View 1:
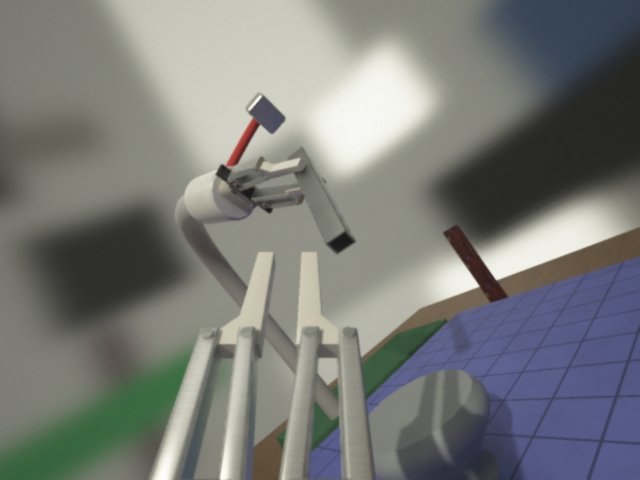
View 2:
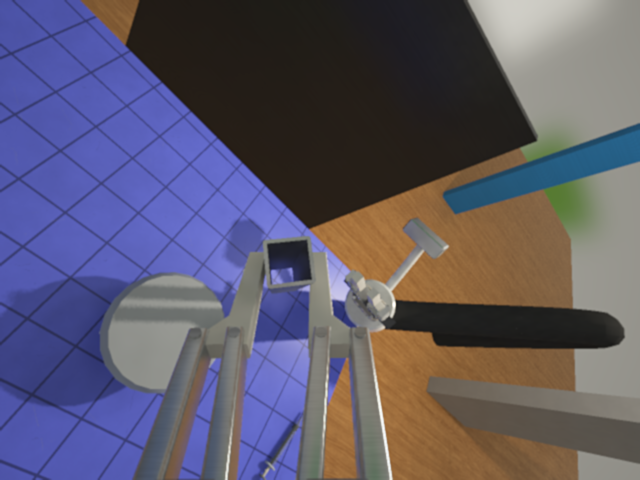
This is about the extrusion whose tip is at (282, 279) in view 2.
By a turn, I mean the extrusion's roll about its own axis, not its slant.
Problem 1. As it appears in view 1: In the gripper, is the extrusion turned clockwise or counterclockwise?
Clockwise
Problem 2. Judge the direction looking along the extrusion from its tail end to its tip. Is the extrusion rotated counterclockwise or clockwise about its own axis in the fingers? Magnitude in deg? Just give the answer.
Counterclockwise, 7°
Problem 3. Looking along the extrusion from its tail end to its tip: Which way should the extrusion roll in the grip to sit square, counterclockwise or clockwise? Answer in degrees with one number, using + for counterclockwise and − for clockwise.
-7
